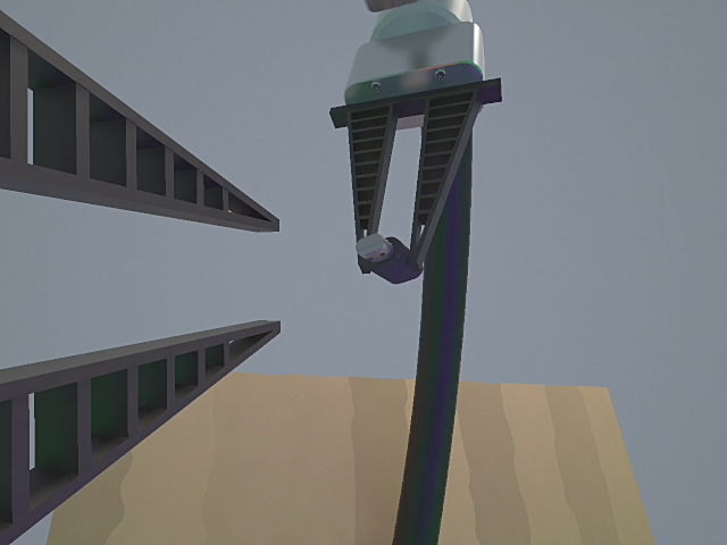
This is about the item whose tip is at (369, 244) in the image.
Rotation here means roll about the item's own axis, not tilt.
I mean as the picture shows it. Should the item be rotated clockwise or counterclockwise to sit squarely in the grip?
clockwise
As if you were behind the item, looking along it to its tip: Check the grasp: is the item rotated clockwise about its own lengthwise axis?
yes
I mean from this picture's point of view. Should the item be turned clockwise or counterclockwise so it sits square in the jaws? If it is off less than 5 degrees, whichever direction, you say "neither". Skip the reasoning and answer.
clockwise
